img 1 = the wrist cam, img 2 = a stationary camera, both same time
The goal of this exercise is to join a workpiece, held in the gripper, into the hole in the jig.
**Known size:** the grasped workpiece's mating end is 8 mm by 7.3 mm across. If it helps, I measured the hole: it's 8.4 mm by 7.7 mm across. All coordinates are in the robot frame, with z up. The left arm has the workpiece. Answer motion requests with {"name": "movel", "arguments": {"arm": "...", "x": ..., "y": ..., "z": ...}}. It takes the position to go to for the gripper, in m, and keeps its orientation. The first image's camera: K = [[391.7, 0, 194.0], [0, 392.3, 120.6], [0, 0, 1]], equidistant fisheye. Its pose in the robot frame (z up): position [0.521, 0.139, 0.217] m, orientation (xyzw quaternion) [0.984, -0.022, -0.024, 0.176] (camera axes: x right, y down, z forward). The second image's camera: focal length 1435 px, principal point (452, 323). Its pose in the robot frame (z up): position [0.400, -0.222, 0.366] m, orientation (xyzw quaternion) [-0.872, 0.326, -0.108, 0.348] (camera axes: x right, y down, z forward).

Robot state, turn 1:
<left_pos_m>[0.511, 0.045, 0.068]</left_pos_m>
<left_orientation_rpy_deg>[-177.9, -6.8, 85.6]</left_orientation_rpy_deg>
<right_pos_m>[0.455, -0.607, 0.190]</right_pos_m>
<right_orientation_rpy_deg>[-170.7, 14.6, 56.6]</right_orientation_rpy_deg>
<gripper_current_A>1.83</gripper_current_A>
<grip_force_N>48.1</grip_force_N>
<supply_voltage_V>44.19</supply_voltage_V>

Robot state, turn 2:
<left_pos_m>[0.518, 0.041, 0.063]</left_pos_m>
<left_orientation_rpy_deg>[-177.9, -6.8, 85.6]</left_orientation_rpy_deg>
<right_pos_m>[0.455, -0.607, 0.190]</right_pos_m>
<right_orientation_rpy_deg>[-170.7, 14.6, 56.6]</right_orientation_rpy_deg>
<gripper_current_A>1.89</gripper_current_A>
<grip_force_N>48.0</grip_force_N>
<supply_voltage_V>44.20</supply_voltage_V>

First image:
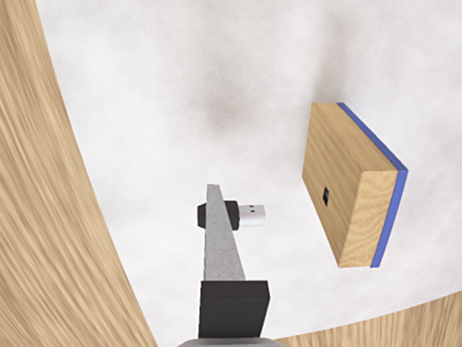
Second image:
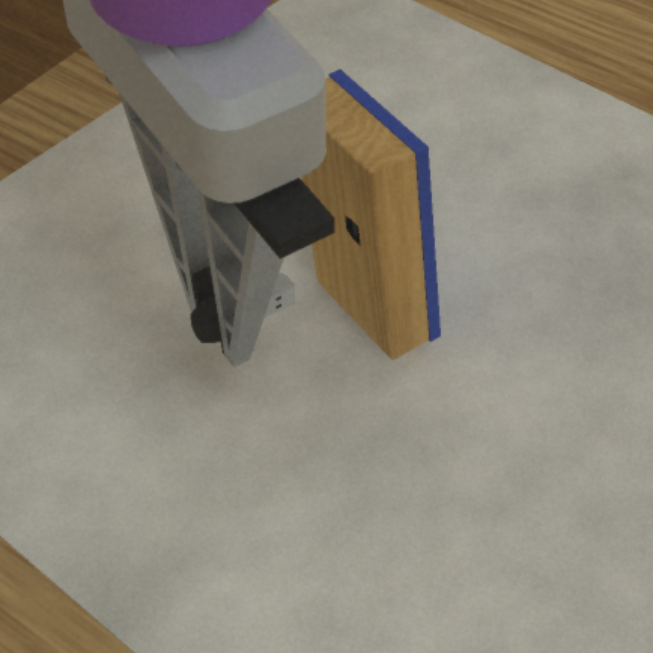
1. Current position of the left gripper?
[0.518, 0.041, 0.063]

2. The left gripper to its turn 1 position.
{"name": "movel", "arguments": {"arm": "left", "x": 0.511, "y": 0.045, "z": 0.068}}
